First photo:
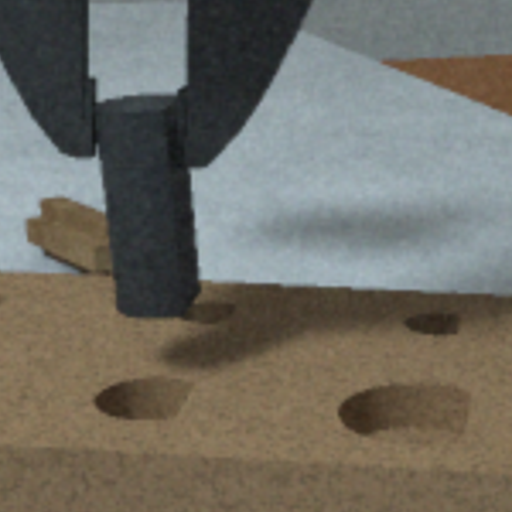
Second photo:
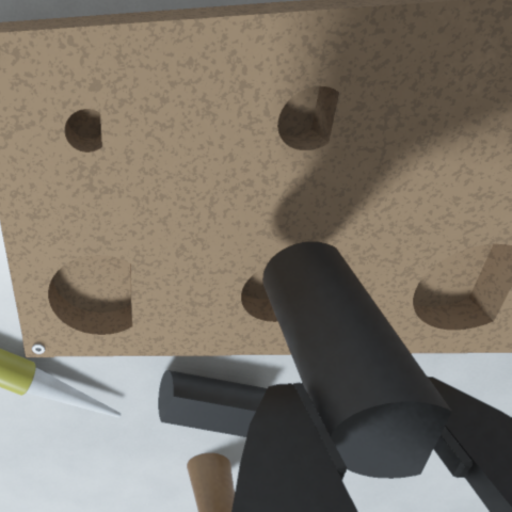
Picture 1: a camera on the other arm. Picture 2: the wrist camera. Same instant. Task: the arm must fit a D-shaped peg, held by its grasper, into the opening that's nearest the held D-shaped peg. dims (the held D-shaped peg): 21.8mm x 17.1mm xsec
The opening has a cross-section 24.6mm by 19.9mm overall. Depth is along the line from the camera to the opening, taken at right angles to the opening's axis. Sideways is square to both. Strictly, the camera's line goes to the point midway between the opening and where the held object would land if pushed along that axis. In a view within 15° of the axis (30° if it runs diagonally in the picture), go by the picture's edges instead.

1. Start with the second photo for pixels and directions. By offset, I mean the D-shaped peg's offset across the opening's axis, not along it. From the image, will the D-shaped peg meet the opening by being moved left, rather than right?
Yes

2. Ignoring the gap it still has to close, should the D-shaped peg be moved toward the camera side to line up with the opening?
No

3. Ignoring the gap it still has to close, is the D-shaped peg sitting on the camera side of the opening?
Yes

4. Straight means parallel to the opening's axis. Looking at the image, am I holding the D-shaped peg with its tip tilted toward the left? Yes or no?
No

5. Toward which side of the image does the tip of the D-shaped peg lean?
Right

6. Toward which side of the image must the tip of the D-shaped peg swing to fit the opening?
Left
